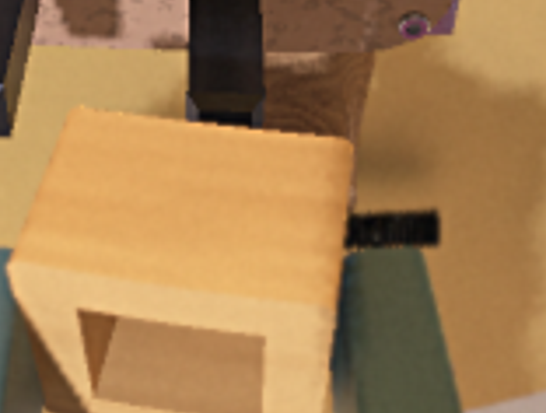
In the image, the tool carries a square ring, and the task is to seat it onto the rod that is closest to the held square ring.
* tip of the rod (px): [224, 129]
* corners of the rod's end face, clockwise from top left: [198, 110], [252, 111], [250, 147], [197, 146]
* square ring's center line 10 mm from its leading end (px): [186, 315]
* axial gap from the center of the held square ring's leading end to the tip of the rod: 12.5 mm
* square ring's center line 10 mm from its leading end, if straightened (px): [209, 317]
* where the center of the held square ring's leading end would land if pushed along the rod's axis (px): [211, 102]
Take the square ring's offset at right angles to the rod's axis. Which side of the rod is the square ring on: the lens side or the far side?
the lens side
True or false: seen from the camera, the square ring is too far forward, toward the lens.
True
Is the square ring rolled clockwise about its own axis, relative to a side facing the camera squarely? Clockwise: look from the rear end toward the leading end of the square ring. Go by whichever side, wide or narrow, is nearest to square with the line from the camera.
no
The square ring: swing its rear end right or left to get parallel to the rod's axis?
right
